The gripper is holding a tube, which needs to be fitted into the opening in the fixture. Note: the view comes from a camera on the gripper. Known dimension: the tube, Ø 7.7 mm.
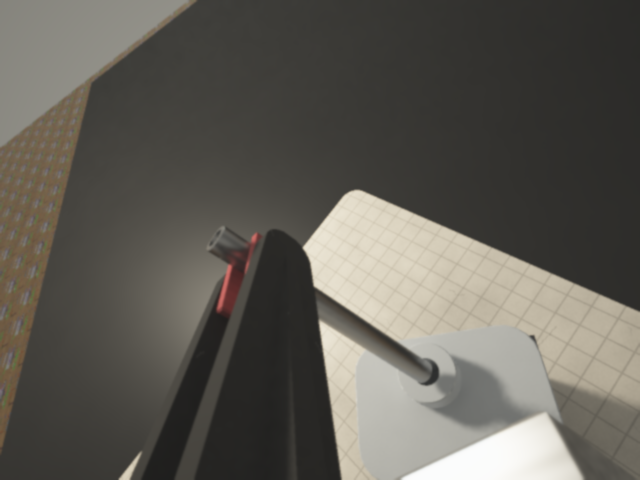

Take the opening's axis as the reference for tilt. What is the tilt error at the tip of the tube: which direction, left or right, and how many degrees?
Right, 21.4°
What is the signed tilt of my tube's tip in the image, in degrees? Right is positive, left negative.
21.4°
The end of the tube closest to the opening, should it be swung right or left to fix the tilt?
It should be swung left.
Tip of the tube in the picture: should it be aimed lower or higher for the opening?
higher
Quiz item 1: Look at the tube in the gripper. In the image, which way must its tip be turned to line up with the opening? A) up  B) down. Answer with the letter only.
A
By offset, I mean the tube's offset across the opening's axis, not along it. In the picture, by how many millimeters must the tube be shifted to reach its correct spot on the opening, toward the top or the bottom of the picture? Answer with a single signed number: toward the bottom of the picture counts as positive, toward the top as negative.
-1.3 mm
